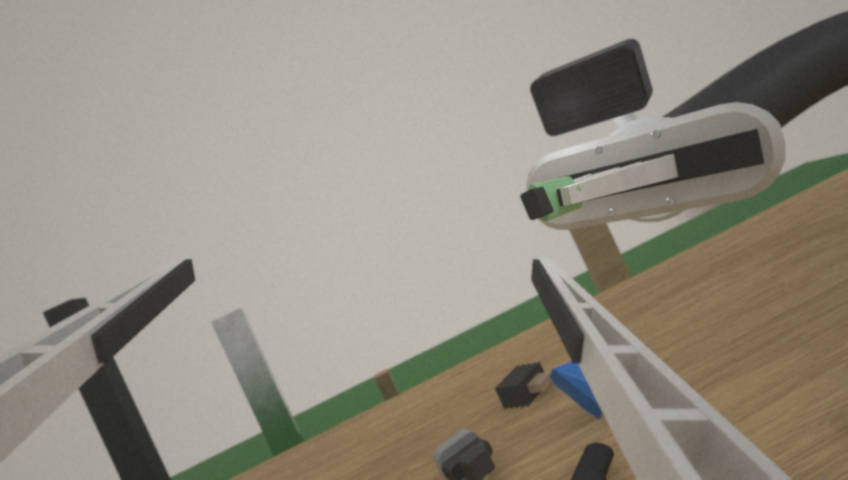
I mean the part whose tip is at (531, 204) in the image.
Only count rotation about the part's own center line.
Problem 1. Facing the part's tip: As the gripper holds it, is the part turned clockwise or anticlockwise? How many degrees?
11° anticlockwise

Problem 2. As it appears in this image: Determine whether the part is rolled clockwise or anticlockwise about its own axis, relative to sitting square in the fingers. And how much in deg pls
11° anticlockwise
